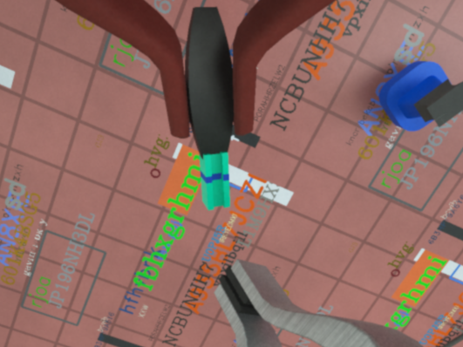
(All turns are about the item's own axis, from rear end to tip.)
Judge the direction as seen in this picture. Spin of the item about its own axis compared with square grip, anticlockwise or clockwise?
Anticlockwise
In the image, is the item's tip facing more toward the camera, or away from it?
Away
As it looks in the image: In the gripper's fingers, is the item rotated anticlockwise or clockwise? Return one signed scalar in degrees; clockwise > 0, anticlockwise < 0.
-14.3
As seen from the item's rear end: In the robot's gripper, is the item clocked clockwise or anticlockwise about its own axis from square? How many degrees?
Anticlockwise, 14.3°
